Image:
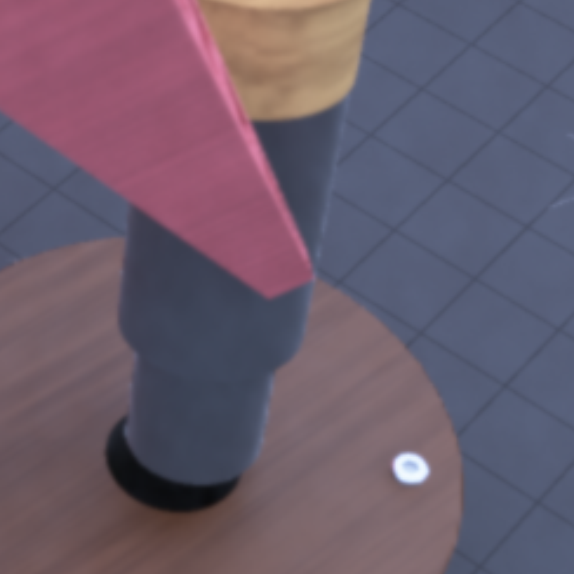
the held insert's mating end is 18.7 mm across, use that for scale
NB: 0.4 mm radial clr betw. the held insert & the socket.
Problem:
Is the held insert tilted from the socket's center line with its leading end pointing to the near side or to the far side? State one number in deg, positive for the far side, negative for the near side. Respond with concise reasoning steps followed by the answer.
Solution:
Leading end at [193, 440]
50 mm back along its center line: [238, 130]
If it were straight, that would be at [250, 182]
The difference has a component of 55.3 px to the far side
At about 5.96 px/mm, that's 55.3 / 5.96 = 9.3 mm
Its rear end leans asin(9.3 / 50) = 11° that way, so its leading end points to the near side
Answer: -11
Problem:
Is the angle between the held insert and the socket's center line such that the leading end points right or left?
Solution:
Right
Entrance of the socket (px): [174, 456]
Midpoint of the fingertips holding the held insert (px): [247, 159]
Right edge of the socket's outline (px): [242, 470]
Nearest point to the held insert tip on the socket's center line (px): [178, 436]
